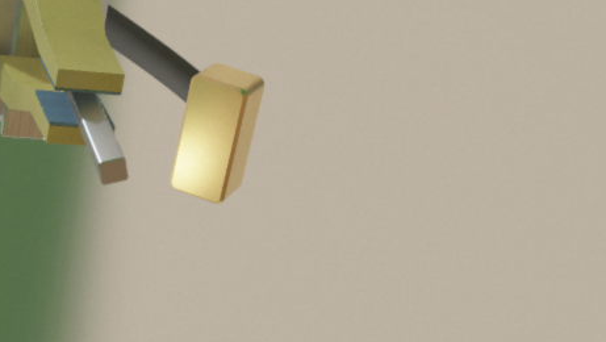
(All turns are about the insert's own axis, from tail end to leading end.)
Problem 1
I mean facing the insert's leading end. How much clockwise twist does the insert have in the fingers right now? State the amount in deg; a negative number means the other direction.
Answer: -19

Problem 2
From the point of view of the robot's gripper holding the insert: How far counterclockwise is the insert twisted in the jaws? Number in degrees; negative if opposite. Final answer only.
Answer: -19

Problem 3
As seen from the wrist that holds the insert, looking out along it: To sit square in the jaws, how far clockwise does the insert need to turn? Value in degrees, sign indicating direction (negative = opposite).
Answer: -19

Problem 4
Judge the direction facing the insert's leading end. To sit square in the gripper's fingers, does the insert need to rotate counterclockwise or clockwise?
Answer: Clockwise
